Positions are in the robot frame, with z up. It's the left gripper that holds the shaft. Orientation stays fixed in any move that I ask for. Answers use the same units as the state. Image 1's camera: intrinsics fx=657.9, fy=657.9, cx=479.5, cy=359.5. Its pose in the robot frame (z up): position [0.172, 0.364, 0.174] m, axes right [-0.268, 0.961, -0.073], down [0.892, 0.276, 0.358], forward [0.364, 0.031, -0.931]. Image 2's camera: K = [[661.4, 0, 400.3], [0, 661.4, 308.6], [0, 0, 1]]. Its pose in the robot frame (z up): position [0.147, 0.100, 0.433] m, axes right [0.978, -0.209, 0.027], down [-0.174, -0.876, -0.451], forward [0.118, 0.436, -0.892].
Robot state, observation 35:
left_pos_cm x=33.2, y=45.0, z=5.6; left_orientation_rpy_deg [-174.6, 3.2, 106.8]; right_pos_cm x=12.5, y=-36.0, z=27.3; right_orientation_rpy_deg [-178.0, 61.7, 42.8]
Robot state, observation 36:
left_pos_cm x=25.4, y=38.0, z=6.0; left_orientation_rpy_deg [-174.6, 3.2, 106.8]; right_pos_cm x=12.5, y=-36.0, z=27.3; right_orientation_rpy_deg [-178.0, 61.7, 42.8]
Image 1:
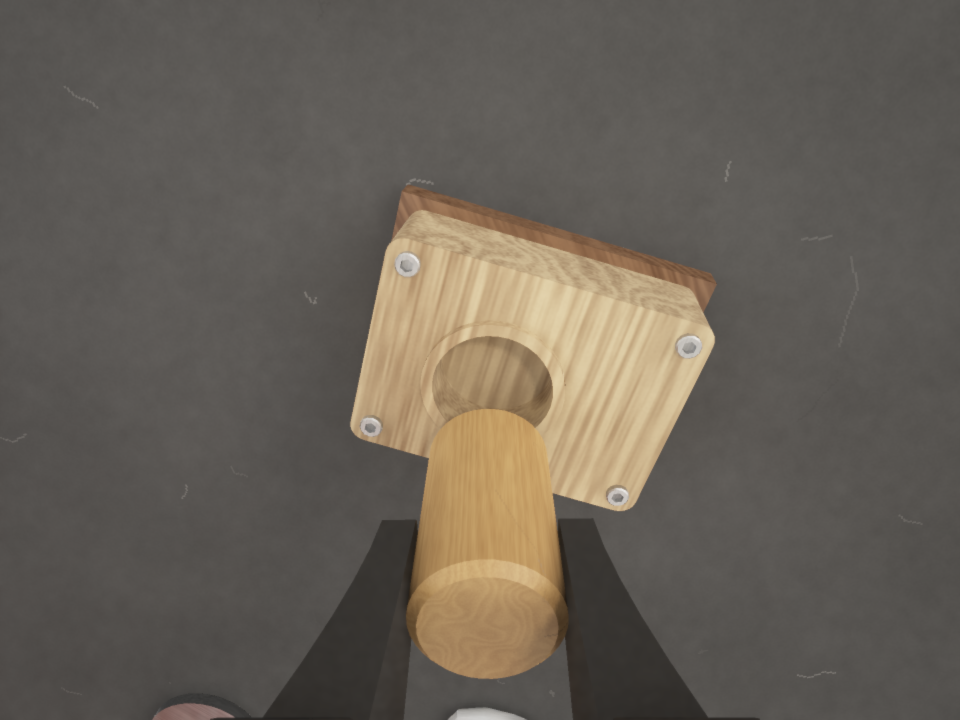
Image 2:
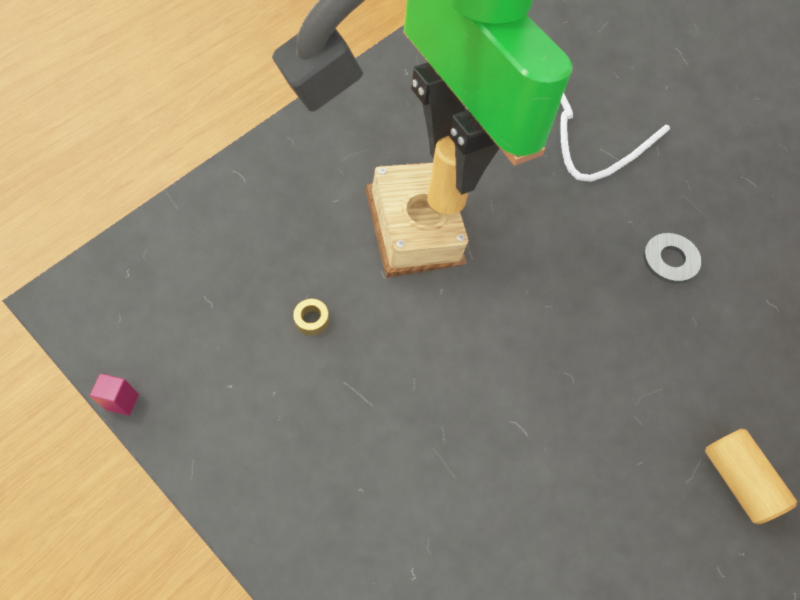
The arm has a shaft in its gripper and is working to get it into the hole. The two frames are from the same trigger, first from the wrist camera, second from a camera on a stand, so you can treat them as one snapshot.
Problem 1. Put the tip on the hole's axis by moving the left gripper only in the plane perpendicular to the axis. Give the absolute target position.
x=23.8, y=37.6, z=6.2

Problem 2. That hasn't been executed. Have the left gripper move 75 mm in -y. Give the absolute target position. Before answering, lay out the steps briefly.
Now at x=25.4, y=38.0, z=6.0
Move by x=0.0, y=-7.5, z=0.0
x: 25.4 + 0.0 = 25.4
y: 38.0 - 7.5 = 30.5
z: 6.0 + 0.0 = 6.0
So: x=25.4, y=30.5, z=6.0
